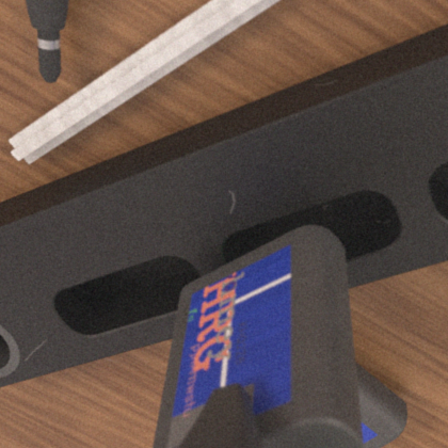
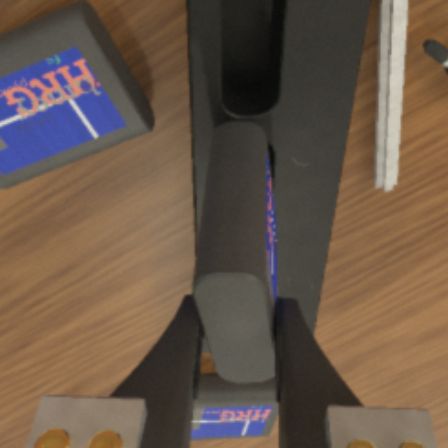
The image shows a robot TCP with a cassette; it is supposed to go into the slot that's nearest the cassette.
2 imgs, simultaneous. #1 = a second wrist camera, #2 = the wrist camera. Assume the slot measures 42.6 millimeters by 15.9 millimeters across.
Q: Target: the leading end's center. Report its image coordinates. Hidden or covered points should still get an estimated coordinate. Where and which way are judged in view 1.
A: (260, 275)

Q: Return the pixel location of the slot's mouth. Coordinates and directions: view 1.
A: (308, 241)

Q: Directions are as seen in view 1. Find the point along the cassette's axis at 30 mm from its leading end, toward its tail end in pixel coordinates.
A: (254, 381)

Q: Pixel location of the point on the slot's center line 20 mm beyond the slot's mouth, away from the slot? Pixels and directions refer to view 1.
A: (299, 295)

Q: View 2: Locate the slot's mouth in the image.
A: (246, 196)

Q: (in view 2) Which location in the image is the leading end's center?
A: (245, 178)

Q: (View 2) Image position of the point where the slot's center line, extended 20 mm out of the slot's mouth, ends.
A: (255, 244)

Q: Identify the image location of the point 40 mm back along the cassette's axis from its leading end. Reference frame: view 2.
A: (240, 297)

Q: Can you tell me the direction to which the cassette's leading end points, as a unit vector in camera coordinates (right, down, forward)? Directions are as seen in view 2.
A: [0.02, -0.62, 0.79]

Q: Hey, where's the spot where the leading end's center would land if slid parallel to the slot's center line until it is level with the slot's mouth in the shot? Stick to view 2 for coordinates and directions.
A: (243, 165)

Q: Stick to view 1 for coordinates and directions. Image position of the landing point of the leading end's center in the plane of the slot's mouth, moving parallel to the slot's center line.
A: (264, 260)

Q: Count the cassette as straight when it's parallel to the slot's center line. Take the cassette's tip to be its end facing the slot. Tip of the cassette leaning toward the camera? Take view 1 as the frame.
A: Yes

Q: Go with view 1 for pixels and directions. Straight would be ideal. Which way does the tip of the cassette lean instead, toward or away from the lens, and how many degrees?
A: Toward the lens, 6°

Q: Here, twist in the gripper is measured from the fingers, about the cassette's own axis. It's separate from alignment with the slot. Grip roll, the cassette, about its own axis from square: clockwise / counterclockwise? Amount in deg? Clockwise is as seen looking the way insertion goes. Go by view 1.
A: counterclockwise, 9°

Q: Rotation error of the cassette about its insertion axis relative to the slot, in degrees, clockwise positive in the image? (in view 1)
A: -9

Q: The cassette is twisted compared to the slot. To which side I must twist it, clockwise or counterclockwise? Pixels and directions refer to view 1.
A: Clockwise

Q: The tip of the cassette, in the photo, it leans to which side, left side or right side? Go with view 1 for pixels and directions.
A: left

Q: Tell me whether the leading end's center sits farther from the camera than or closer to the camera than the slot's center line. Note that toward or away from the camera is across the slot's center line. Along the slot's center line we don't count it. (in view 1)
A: farther

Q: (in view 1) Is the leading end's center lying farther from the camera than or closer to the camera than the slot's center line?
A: farther
